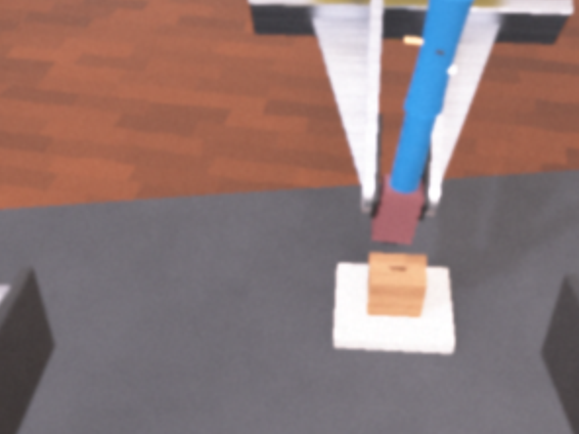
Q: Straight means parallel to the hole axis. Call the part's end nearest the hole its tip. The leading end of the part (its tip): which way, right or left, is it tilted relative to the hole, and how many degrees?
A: Left, 5°
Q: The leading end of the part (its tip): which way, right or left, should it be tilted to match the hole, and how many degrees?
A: Right, 5°
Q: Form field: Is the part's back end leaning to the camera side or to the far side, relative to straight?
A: The back end leans 3° to the far side.
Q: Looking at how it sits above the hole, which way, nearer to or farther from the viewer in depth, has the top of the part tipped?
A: Away from the viewer
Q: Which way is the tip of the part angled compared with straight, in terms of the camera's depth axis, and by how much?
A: Toward the camera, 3°
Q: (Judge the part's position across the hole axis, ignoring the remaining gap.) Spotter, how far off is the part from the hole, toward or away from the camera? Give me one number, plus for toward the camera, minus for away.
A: +4 mm
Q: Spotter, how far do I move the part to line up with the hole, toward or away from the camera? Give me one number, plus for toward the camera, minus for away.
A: -4 mm
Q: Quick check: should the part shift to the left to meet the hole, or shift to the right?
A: It should shift to the right.
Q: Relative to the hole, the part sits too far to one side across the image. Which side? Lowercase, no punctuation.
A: left
